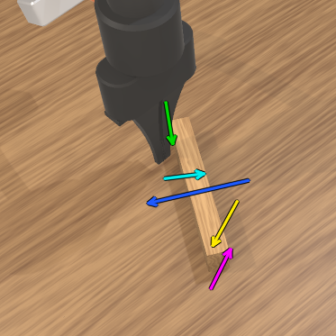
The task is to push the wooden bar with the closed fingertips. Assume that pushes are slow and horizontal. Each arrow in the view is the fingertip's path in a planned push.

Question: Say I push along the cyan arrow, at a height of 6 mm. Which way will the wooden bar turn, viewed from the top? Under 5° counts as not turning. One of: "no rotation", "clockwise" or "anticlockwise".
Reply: clockwise
